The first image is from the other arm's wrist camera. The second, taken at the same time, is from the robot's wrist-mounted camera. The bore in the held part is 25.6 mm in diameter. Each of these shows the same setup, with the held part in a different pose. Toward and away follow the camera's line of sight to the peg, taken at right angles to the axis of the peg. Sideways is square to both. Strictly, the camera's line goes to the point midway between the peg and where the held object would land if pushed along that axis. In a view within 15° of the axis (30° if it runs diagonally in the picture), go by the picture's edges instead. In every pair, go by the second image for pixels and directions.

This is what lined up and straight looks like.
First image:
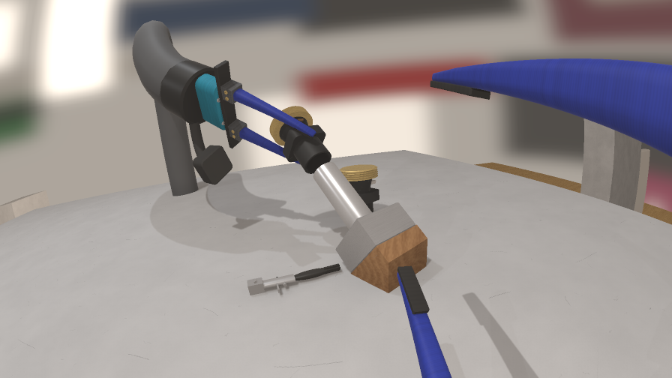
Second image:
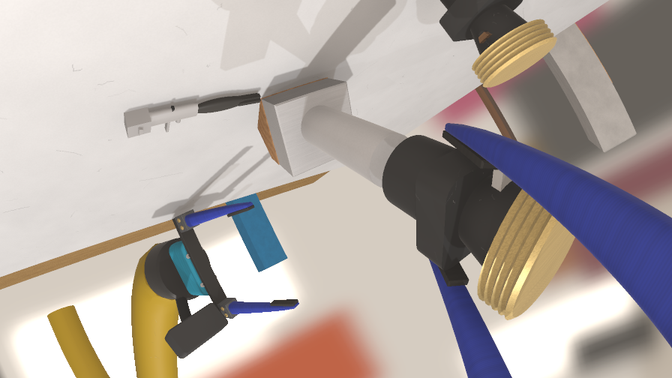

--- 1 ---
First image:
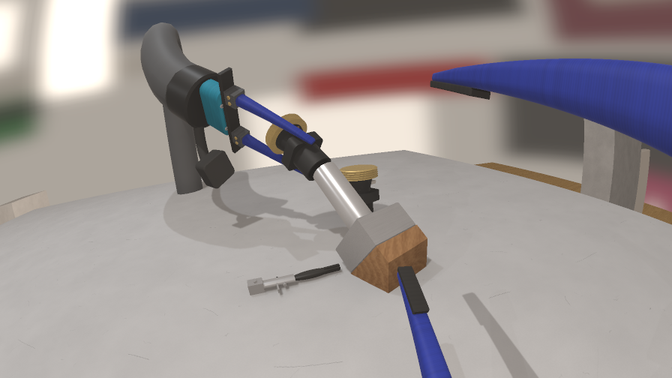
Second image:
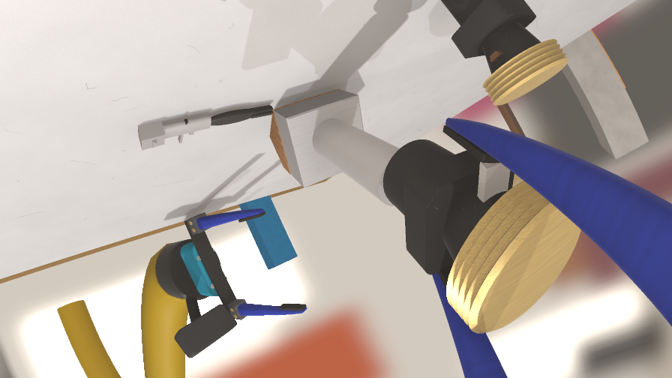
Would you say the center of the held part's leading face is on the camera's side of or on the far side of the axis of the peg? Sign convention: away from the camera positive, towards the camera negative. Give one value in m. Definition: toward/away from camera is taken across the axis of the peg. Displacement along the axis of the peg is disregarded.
-0.0033

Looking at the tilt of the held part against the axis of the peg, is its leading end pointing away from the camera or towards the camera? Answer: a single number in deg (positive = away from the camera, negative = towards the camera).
6

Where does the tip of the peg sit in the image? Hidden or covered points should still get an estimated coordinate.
(401, 180)
